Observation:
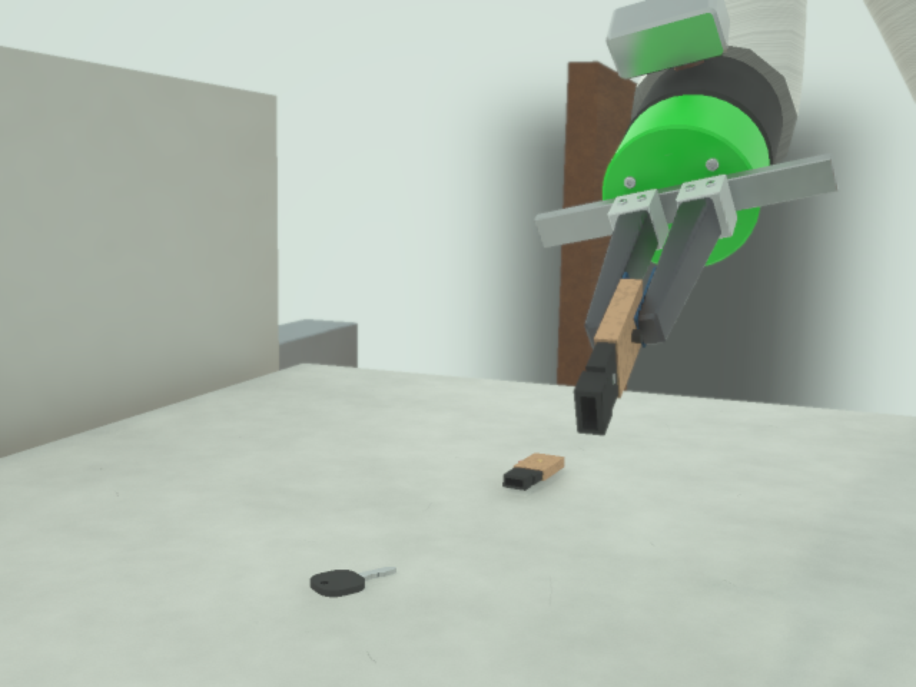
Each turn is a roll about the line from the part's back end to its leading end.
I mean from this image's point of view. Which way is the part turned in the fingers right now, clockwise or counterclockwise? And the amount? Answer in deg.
clockwise, 13.8°

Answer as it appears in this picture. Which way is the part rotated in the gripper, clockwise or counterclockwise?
clockwise
